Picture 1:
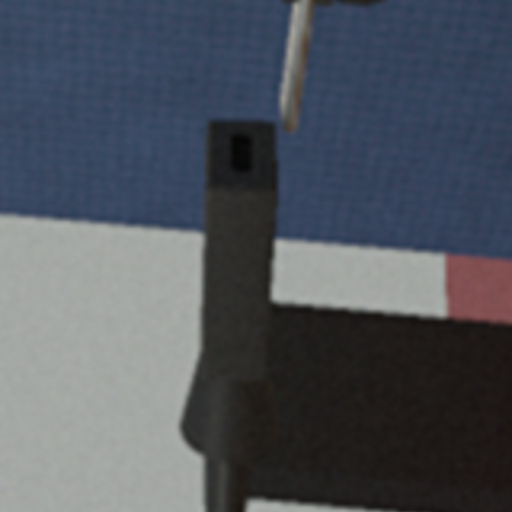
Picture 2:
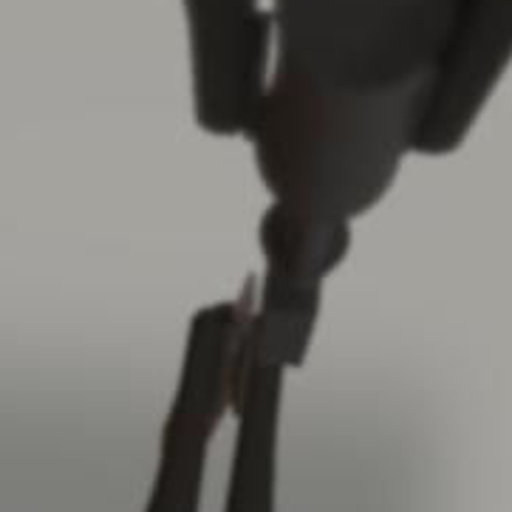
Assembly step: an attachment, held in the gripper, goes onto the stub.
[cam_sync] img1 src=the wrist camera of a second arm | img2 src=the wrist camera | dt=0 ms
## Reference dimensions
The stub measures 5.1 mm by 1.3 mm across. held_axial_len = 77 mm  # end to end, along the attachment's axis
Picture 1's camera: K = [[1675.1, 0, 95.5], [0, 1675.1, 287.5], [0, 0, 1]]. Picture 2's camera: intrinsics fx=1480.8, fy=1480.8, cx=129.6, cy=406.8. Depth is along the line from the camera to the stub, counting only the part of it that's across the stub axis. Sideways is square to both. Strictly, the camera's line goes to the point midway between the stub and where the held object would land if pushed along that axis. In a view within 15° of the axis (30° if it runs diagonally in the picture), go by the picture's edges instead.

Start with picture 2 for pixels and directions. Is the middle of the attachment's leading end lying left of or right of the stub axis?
right

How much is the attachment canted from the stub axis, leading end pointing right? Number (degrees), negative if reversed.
5

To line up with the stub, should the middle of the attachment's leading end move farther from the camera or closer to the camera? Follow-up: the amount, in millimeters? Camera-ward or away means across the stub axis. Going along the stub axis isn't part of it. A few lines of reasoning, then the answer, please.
Picture 2: leading end at (281, 328), stub at (252, 290)
Picture 1: leading end at (241, 152), stub at (288, 118)
Let g be the gap along the axis, d the offset away from picture 2's camera, and s the offset to the right in picture 2
s ≈ 5.1 mm
In picture 2 it looks -2.5 mm out along the axis: 0.27 g + 0.96 d - 0.05 s = -2.5
In picture 1 it looks 3.1 mm out along the axis: 0.86 g - 0.44 d + 0.24 s = 3.1
Solving: g = 0.9 mm, d = -2.6 mm
Answer: 2.6 mm farther

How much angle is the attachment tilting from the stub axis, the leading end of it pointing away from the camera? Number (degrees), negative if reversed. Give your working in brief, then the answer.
If it were straight, the attachment would be seen about 15° from end-on
It's seen about 18° from end-on
Its tail end leans 18 - 15 = 3° farther from the camera, so its leading end points closer to the camera
Answer: -3

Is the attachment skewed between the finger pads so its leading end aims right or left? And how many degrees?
0°
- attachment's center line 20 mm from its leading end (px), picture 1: (233, 338)
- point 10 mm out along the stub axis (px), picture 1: (274, 220)
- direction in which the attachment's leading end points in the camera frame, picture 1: [-0.02, -0.76, -0.65]
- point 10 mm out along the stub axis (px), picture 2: (262, 268)
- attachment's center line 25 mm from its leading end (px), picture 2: (299, 255)
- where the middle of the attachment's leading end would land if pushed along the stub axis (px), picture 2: (280, 329)
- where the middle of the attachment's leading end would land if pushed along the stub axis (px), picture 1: (242, 143)

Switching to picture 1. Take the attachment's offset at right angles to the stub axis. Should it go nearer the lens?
No

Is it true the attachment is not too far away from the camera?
Yes
